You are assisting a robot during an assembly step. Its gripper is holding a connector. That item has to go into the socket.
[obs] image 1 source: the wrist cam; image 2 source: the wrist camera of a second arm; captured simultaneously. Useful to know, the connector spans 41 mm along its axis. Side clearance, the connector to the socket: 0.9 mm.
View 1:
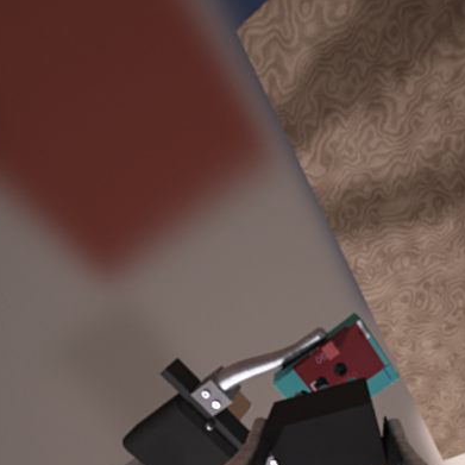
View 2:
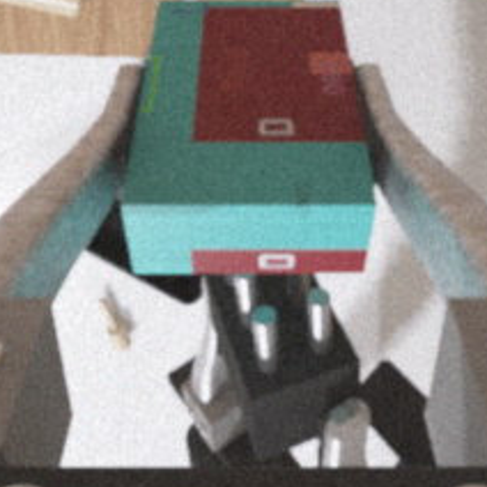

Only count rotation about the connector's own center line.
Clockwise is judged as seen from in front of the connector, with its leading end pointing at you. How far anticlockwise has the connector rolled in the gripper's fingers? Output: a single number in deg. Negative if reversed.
-17
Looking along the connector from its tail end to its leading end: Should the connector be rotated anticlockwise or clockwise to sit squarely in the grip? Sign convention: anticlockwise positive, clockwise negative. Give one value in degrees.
-17
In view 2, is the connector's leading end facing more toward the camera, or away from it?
toward
